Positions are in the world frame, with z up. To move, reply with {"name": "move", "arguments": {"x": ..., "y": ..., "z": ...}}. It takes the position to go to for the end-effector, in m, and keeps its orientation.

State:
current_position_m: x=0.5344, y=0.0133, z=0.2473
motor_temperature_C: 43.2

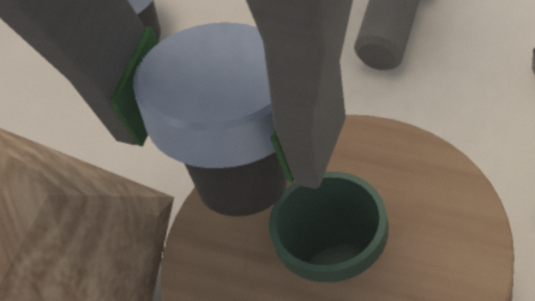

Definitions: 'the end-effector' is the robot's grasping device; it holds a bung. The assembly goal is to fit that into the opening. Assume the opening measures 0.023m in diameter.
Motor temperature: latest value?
43.2 C

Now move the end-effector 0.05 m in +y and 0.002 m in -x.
{"name": "move", "arguments": {"x": 0.5324, "y": 0.0633, "z": 0.2473}}

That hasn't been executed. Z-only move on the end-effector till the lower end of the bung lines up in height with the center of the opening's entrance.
{"name": "move", "arguments": {"x": 0.5344, "y": 0.0133, "z": 0.2384}}
